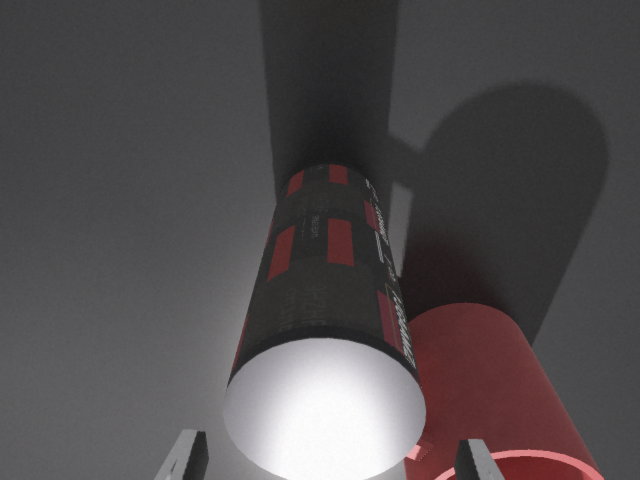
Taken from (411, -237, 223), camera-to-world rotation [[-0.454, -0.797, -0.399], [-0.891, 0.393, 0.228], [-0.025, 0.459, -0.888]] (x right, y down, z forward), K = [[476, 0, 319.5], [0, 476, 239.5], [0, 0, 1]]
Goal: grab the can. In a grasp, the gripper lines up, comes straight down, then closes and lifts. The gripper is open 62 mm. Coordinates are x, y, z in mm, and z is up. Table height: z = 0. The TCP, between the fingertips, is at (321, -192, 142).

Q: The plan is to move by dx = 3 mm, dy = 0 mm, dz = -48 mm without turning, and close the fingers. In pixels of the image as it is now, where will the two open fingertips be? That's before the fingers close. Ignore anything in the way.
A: (237, 318) and (420, 324)

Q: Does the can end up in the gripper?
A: Yes.
